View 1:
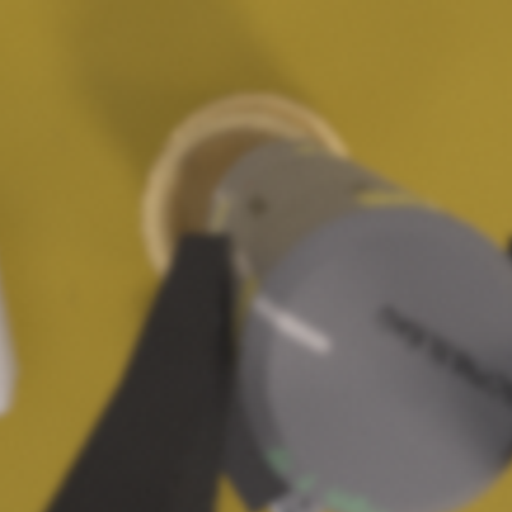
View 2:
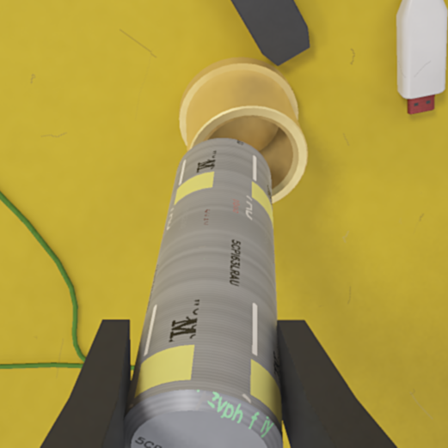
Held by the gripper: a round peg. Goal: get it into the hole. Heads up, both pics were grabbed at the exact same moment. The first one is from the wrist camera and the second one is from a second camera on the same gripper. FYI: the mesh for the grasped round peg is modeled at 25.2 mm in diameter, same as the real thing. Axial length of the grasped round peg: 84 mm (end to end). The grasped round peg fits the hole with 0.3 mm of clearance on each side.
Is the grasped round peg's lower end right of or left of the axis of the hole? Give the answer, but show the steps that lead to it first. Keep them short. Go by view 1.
Leading end at [291, 221], hole at [246, 216]
Gap along the axis ≈ 7.7 mm
Pushed straight in, it lands at [291, 214]
Its miss has a component of 45.6 px right
Scale that way ≈ 6.22 px/mm
Offset = 45.6 / 6.22 = 7.3 mm
=> right

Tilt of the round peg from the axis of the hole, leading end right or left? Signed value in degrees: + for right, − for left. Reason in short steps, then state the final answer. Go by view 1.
Leading end at [291, 221]
50 mm back along its center line: [338, 285]
If it were straight, that would be at [284, 283]
The difference has a component of 54.0 px right
At about 9.2 px/mm, that's 54.0 / 9.2 = 5.9 mm
Its back end leans asin(5.9 / 50) = 7° that way, so its leading end points left
=> -7

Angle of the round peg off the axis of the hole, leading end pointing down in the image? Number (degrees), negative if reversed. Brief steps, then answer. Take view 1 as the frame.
Leading end at [291, 221]
50 mm back along its center line: [338, 285]
If it were straight, that would be at [284, 283]
The difference has a component of 3.1 px down in the image
At about 9.39 px/mm, that's 3.1 / 9.39 = 0.3 mm
Its back end leans asin(0.3 / 50) = 0° that way
=> 0

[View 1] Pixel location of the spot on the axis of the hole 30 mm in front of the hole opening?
[233, 245]

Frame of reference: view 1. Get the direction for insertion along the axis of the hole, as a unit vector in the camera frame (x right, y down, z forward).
[0.01, 0.06, 1.00]

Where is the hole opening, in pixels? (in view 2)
[247, 161]

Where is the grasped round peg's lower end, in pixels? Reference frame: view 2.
[223, 176]

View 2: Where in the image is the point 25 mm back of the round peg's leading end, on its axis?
[218, 230]

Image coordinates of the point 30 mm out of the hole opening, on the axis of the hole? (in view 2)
[261, 223]

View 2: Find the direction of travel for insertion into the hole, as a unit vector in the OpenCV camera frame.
[0.01, -0.55, 0.83]

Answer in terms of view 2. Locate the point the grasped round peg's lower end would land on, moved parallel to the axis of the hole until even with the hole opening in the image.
[221, 162]
